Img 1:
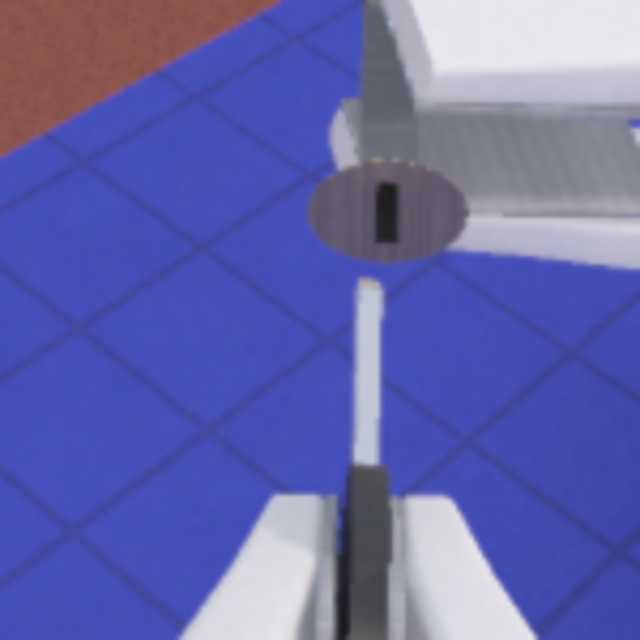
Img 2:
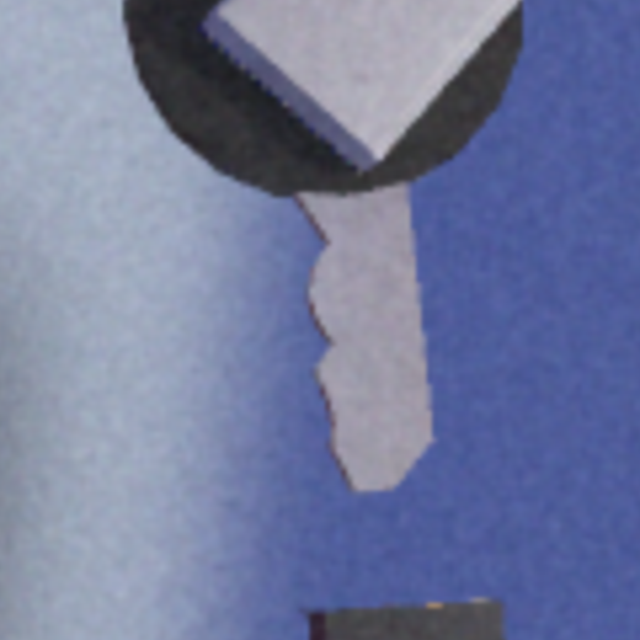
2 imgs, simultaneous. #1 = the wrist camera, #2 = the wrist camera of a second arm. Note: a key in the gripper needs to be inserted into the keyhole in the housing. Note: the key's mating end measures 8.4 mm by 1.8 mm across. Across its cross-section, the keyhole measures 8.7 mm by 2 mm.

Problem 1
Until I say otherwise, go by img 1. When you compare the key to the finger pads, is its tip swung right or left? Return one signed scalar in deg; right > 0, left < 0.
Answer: 1
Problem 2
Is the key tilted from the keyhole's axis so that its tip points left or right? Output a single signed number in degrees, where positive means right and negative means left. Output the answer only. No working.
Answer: 1
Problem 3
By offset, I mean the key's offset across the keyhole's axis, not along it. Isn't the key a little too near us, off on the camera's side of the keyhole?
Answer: No
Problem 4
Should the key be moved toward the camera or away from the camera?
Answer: toward the camera
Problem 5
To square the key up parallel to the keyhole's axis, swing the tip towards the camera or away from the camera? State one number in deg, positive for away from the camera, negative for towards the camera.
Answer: 2
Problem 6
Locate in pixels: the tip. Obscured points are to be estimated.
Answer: (367, 288)
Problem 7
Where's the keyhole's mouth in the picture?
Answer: (387, 213)
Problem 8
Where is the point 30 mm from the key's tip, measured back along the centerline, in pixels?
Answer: (359, 608)
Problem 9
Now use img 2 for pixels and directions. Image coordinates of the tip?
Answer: (372, 491)
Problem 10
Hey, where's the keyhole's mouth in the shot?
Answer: (404, 606)
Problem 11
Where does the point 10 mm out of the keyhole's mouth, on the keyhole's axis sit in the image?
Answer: (394, 450)
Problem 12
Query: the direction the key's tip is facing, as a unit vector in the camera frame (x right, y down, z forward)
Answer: [0.10, 0.97, -0.21]
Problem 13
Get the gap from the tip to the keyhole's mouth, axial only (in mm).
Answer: 7.5 mm
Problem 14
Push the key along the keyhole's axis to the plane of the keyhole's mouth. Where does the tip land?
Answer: (379, 608)
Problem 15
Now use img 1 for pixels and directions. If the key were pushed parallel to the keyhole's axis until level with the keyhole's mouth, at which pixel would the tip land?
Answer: (368, 221)
